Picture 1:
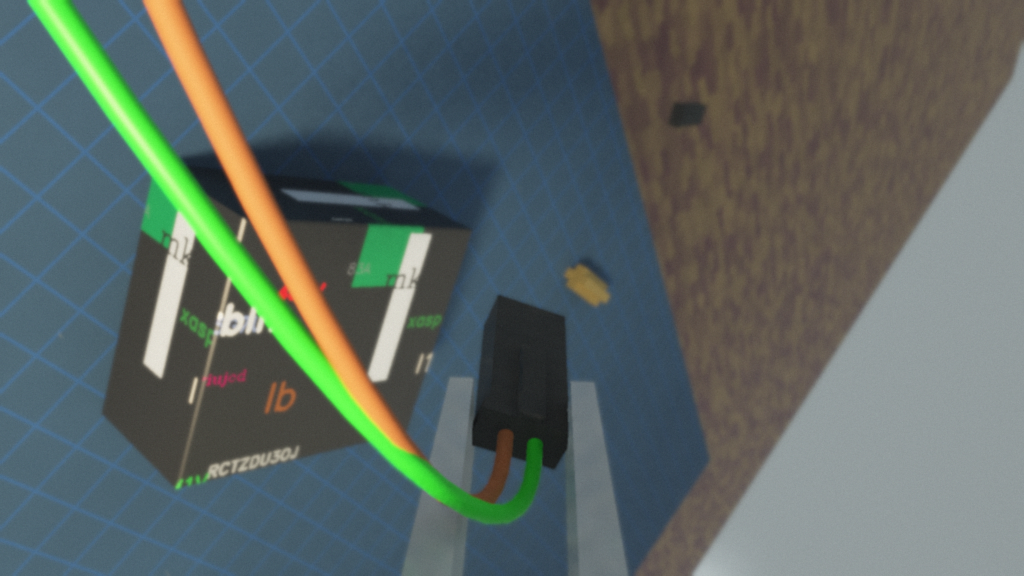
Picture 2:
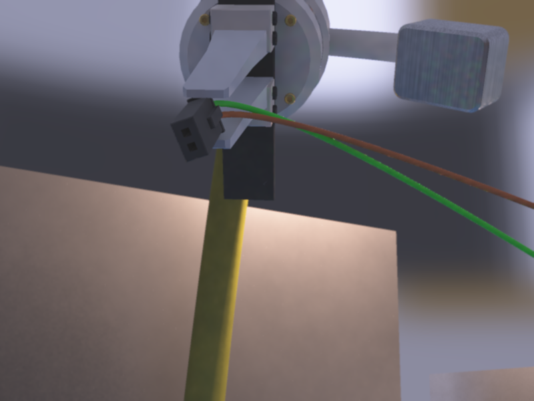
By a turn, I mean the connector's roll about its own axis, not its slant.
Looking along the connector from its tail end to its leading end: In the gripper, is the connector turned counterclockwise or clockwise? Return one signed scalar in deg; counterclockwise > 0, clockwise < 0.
-20
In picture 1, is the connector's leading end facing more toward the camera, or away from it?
away
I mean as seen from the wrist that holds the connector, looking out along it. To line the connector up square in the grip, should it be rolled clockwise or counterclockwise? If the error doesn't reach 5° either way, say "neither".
counterclockwise
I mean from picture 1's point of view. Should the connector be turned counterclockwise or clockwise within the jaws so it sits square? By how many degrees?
counterclockwise, 20°
